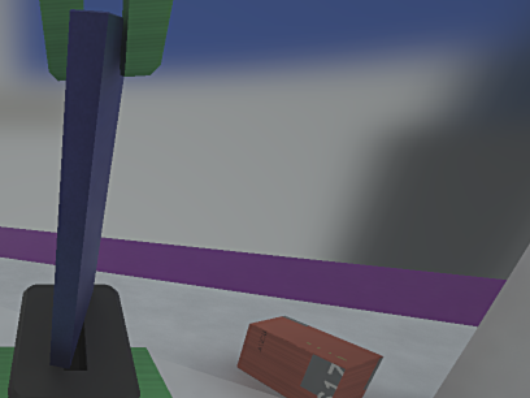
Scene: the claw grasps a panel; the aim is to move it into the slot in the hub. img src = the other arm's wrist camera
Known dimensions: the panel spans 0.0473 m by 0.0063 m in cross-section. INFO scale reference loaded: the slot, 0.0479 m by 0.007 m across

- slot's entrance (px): (74, 323)
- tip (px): (74, 322)
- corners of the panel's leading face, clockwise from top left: (78, 287), (93, 290), (69, 369), (49, 365)
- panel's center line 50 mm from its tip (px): (90, 174)
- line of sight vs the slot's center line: 53°

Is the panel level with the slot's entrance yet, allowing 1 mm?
yes
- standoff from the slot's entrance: 0 mm
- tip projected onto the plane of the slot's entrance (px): (74, 323)
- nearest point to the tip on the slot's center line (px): (74, 322)

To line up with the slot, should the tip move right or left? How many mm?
0 mm

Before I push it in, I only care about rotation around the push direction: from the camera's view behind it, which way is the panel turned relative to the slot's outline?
Clockwise

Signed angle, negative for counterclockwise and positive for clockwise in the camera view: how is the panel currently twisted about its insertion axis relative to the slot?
13°

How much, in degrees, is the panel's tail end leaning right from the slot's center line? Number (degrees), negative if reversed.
+3

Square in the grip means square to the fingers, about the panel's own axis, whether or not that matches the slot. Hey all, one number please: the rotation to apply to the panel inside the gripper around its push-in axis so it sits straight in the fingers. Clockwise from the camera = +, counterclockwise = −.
-13°

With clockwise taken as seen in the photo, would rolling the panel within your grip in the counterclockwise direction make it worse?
No

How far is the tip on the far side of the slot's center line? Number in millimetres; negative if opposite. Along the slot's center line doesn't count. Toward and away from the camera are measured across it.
0
